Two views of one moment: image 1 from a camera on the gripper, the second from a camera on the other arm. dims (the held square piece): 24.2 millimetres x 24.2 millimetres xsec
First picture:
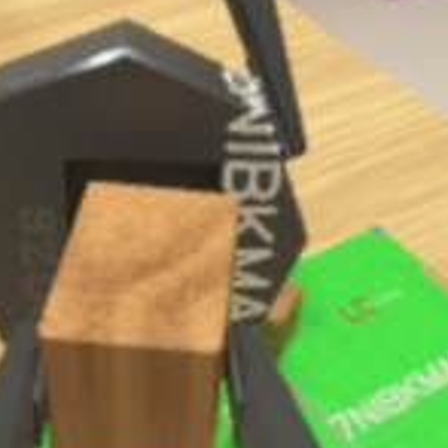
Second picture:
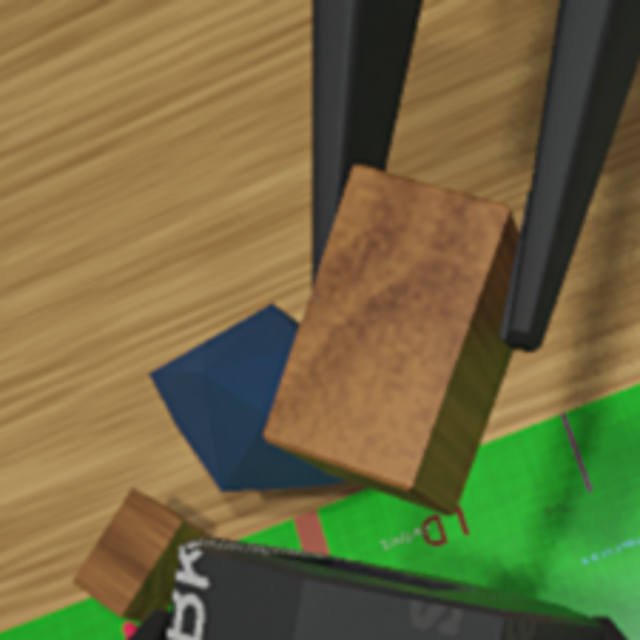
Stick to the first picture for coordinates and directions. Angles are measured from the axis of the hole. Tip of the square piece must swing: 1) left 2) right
1
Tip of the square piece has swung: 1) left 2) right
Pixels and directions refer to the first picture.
2
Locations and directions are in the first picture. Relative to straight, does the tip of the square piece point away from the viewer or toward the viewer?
toward
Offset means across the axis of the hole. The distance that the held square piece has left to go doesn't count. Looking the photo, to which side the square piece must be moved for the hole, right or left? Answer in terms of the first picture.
Left
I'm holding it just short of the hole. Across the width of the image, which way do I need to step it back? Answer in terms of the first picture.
To the left.
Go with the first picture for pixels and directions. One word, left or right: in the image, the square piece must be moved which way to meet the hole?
left
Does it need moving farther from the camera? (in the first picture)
Yes.
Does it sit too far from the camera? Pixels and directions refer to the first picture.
No.
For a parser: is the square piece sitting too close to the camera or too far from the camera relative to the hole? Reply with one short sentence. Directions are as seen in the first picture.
It is too close to the camera.
